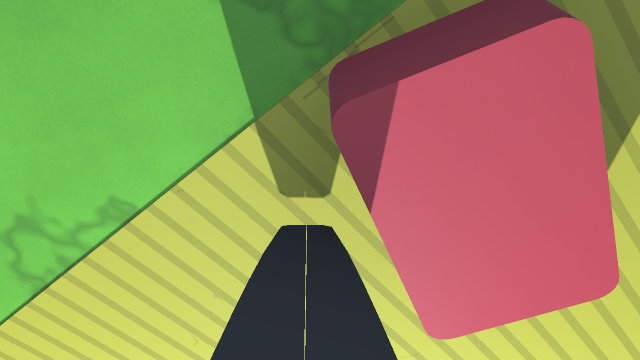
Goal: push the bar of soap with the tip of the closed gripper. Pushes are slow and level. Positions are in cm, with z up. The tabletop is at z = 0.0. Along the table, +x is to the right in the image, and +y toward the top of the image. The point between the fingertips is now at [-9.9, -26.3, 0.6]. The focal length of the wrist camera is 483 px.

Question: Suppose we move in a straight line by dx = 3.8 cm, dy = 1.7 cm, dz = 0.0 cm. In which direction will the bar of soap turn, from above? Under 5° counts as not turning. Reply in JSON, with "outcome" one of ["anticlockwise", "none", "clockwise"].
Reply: {"outcome": "none"}
